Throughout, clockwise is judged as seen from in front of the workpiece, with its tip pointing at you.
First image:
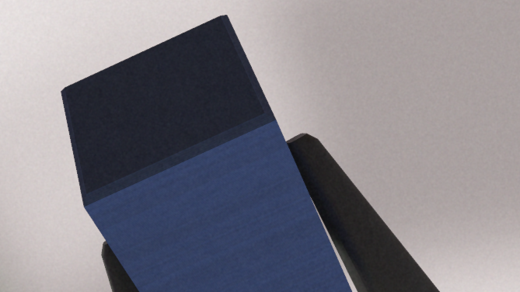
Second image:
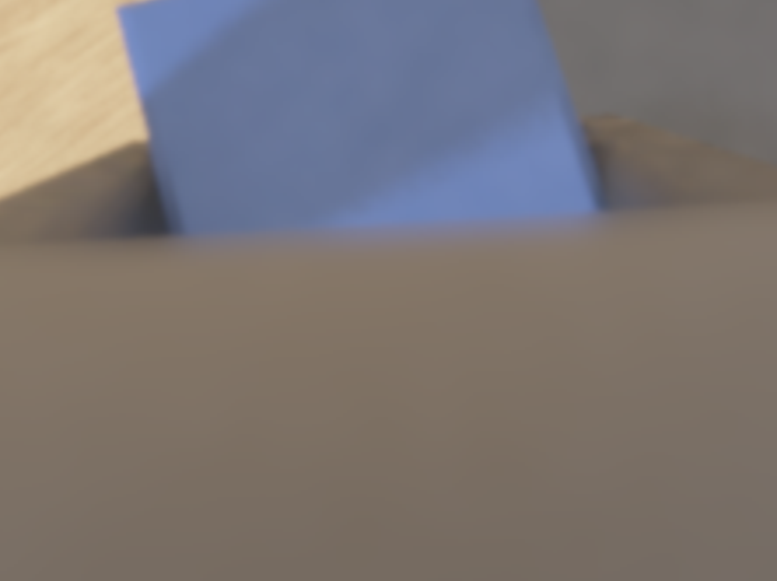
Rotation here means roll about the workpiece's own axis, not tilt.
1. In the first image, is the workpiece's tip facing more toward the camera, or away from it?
Toward
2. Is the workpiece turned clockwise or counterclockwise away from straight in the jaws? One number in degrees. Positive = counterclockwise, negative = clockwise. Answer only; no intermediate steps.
-13
